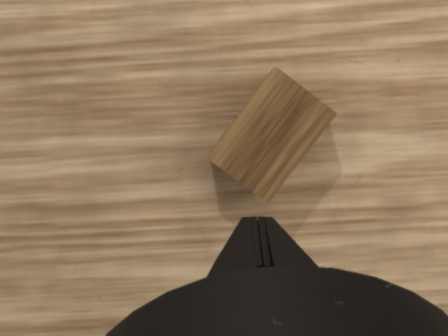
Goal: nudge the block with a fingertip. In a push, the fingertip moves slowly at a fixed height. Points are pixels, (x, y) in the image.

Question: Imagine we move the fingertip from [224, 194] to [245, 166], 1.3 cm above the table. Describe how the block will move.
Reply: It slides along with almost no turn.

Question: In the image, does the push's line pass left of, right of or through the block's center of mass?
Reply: Through it

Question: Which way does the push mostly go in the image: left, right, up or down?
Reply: up
